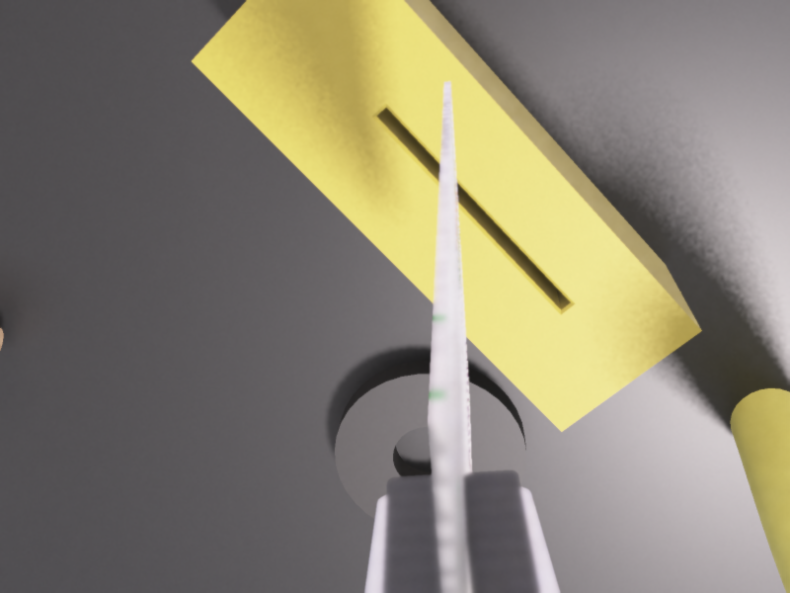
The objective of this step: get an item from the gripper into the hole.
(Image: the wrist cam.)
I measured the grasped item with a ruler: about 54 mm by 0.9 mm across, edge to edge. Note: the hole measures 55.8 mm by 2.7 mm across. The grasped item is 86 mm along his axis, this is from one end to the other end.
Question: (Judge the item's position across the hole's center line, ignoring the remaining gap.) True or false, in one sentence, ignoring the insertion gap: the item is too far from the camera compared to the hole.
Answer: False, it is not too far from the camera.
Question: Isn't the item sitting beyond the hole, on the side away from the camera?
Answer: No
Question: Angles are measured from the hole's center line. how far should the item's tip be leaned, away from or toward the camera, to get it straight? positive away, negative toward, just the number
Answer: +3°
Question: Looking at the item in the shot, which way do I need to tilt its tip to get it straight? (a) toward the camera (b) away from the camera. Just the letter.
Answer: b
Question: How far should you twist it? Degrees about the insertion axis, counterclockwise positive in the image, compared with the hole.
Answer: +39
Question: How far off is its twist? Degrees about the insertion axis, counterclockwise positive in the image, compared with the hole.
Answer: -39
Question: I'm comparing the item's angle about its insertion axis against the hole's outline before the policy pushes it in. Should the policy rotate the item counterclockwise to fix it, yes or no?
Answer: Yes.
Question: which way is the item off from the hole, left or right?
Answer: left
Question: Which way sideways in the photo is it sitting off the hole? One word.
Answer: left
